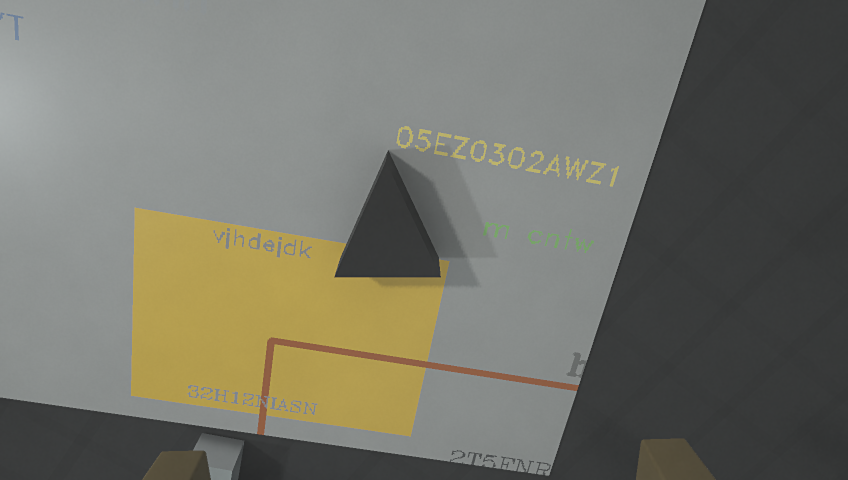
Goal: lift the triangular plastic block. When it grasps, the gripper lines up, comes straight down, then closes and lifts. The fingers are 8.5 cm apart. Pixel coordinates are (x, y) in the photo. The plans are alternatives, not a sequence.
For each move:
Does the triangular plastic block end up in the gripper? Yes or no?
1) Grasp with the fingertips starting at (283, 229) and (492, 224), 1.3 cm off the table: Yes
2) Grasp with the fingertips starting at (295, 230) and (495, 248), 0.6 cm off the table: Yes
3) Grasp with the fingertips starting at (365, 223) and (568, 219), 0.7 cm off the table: No
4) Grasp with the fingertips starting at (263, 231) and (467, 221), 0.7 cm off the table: Yes
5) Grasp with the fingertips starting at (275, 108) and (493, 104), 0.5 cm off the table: No
